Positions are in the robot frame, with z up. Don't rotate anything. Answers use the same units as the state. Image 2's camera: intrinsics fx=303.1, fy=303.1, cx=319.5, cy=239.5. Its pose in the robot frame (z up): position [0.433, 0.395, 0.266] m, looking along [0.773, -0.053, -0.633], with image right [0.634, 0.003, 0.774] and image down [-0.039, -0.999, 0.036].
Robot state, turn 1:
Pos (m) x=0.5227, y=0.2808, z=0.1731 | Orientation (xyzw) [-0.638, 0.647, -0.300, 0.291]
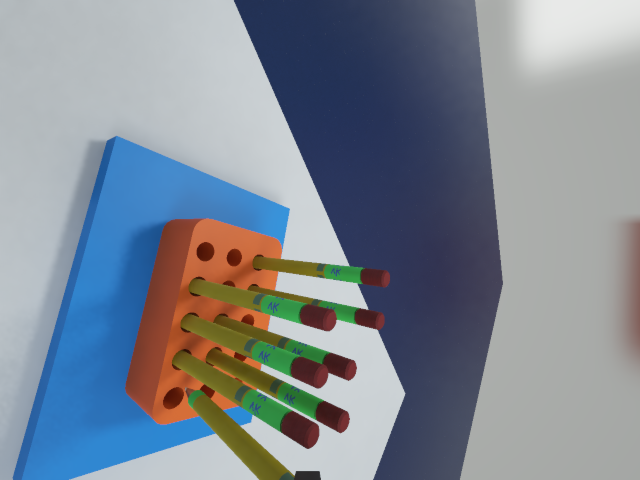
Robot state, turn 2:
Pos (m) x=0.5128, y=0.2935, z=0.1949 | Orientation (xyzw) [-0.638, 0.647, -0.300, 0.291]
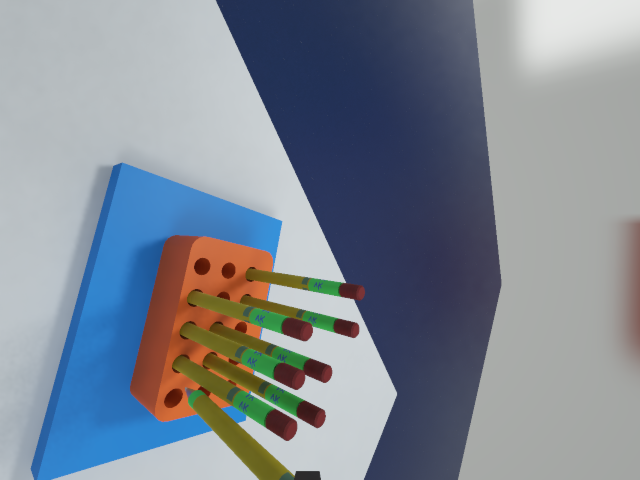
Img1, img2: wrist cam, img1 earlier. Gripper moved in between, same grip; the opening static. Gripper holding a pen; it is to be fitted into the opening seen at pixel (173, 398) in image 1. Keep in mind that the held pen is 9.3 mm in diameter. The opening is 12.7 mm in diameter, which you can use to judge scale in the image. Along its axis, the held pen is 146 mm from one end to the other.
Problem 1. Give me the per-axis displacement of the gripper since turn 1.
x=-0.0099, y=0.0127, z=0.0218

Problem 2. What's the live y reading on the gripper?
0.2935 m

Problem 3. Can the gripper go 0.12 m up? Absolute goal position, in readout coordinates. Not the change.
x=0.5128, y=0.2935, z=0.3149
